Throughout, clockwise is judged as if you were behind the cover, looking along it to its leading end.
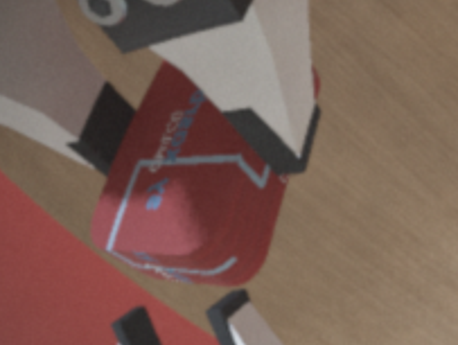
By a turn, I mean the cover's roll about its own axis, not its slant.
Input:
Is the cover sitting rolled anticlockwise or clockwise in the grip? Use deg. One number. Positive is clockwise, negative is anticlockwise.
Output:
3
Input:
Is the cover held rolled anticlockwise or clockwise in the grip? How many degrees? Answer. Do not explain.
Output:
clockwise, 3°
